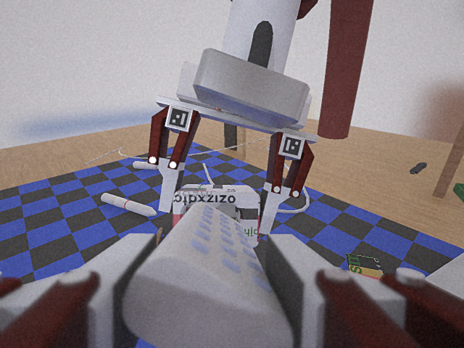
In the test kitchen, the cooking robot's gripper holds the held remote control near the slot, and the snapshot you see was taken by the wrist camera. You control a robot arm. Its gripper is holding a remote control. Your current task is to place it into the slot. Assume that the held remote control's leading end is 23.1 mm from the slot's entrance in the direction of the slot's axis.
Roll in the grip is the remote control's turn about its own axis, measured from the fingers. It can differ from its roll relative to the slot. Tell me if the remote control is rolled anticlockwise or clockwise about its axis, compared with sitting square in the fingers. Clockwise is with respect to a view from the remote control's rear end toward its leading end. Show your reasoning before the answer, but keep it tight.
Across its leading end, its midline runs from (189, 210) to (239, 240)
Square in the fingers, that would run from (185, 225) to (244, 225)
So it's rolled about 30° clockwise
Answer: clockwise
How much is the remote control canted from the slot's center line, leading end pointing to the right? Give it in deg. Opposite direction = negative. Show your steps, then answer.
Leading end at (214, 225)
50 mm back along its center line: (213, 250)
If it were straight, that would be at (212, 258)
The difference has a component of 1.1 px to the right
At about 2.34 px/mm, that's 1.1 / 2.34 = 0.5 mm
Its rear end leans asin(0.5 / 50) = 1° that way, so its leading end points to the left
Answer: -1
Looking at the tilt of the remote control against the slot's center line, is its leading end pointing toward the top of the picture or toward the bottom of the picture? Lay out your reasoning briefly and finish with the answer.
Leading end at (214, 225)
50 mm back along its center line: (213, 250)
If it were straight, that would be at (212, 258)
The difference has a component of 8.1 px toward the top of the picture
At about 2.28 px/mm, that's 8.1 / 2.28 = 3.6 mm
Its rear end leans asin(3.6 / 50) = 4° that way, so its leading end points toward the bottom of the picture
Answer: down
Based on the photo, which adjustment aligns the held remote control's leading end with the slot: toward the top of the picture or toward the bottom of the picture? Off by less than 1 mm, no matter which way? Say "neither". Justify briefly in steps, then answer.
Leading end at (214, 225), slot at (211, 218)
Gap along the axis ≈ 23.1 mm
Pushed straight in, it lands at (215, 216)
Its miss has a component of 2.1 px toward the top of the picture
Scale that way ≈ 1.33 px/mm
Offset = 2.1 / 1.33 = 1.6 mm
Answer: down
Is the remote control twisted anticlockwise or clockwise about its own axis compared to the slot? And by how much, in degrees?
30 degrees clockwise
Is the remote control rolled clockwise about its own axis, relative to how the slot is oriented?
yes
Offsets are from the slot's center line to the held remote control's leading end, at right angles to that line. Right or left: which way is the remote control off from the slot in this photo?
It's off to the right.
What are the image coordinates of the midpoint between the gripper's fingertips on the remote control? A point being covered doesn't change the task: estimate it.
(211, 266)
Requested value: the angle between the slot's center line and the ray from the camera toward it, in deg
15
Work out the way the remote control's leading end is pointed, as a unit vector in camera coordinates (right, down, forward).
[-0.06, 0.01, 1.00]
